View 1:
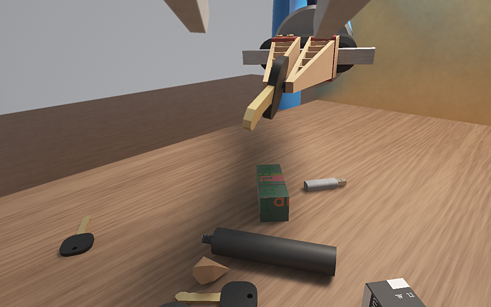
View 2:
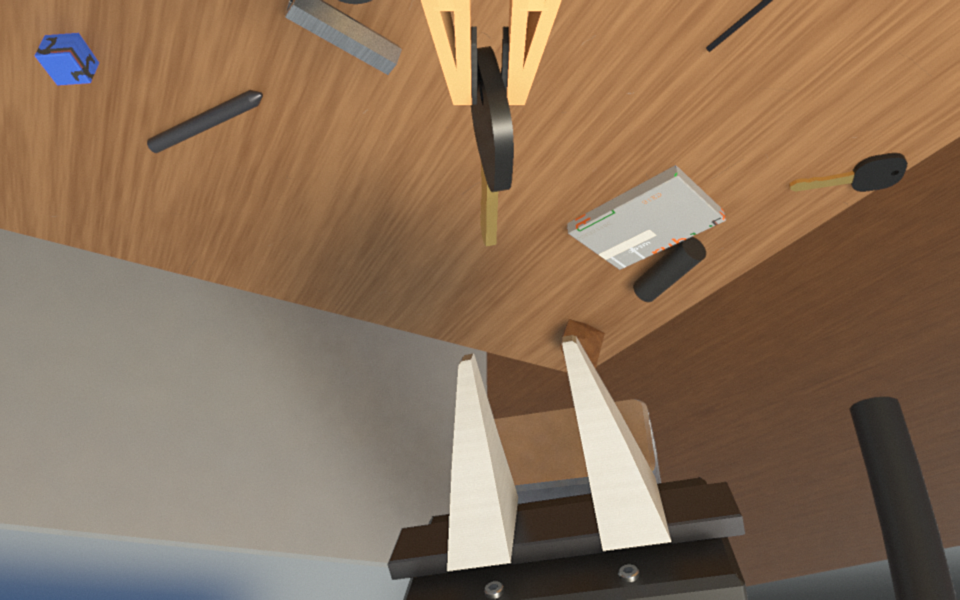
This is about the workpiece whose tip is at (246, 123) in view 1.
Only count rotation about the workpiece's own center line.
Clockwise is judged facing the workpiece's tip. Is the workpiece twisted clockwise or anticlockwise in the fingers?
Clockwise
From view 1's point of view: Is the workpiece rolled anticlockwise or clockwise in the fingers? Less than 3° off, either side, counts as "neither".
Clockwise
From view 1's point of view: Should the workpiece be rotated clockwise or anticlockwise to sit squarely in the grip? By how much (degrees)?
Anticlockwise, 12°
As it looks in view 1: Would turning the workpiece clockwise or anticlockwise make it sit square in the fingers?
Anticlockwise
